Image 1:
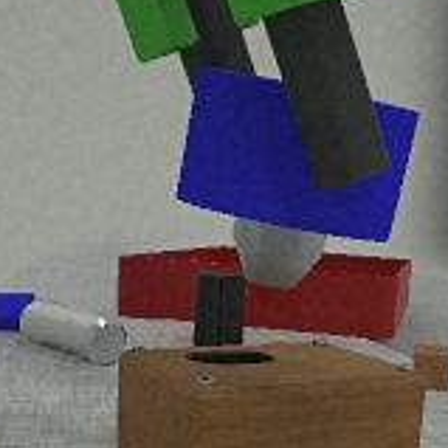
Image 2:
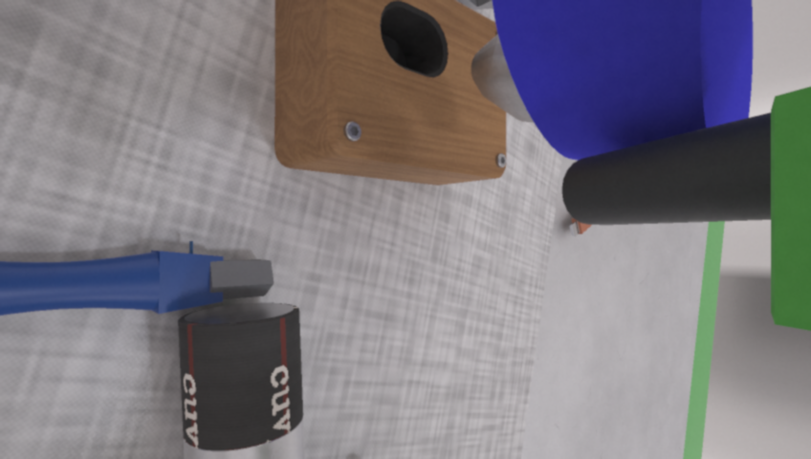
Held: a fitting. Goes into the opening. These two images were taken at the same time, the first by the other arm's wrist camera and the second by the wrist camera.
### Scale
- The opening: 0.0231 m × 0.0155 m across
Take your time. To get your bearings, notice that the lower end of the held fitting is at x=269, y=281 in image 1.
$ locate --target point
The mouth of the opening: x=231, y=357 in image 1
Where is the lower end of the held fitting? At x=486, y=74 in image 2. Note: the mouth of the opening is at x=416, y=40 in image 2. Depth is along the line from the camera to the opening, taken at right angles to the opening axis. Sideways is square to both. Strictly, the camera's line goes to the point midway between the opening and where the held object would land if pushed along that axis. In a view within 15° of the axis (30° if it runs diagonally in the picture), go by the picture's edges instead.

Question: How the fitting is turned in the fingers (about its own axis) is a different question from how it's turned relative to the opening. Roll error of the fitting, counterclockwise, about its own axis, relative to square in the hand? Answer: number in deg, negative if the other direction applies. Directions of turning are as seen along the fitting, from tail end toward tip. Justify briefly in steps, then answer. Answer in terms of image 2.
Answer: Across its tip, its midline runs from x=477, y=87 to x=494, y=61
Square in the fingers, that would run from x=482, y=92 to x=489, y=56
So it's rolled about 30° clockwise
Answer: -30
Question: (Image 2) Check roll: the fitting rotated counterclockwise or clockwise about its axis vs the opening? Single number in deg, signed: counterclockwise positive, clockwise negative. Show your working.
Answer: Across its tip, its midline runs from x=477, y=87 to x=494, y=61
Matched to the opening, that would run from x=482, y=92 to x=489, y=56
So it's rolled about 30° clockwise
Answer: -30
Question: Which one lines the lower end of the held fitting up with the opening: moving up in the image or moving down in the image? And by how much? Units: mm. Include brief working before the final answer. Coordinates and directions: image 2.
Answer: Tip at x=486, y=74, opening at x=416, y=40
Gap along the axis ≈ 21.7 mm
Pushed straight in, it lands at x=421, y=96
Its miss has a component of 53.6 px down in the image
Scale that way ≈ 3.94 px/mm
Offset = 53.6 / 3.94 = 13.6 mm
Answer: Up, 13.6 mm
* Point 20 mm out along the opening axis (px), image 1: x=235, y=282
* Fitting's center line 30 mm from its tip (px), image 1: x=294, y=163
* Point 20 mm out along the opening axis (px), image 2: x=475, y=12
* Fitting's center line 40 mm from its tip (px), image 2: x=671, y=74
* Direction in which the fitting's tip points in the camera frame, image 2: [-0.65, -0.26, 0.71]
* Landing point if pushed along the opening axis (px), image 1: x=264, y=367
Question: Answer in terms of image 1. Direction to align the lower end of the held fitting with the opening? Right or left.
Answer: Left
